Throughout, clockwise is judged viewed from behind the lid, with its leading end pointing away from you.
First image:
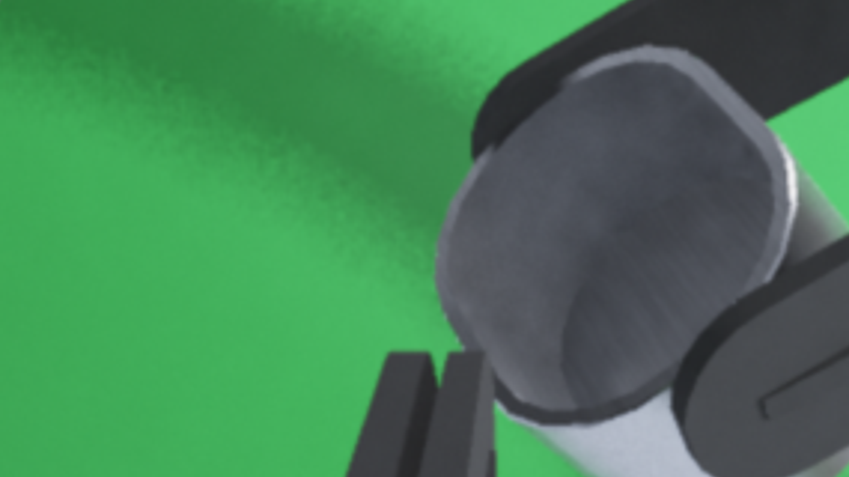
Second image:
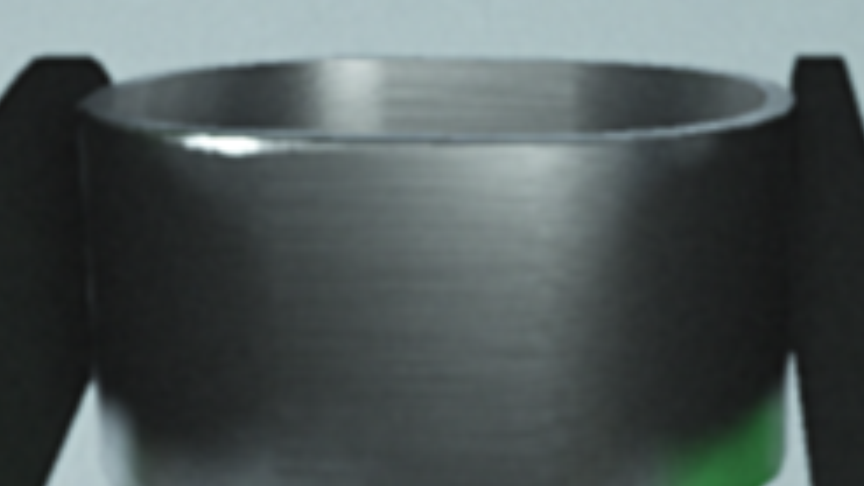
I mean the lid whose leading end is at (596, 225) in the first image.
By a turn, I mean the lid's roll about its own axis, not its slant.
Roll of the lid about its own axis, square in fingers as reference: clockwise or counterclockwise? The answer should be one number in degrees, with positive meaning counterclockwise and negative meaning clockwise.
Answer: 2.6
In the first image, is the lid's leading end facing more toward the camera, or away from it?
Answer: Toward
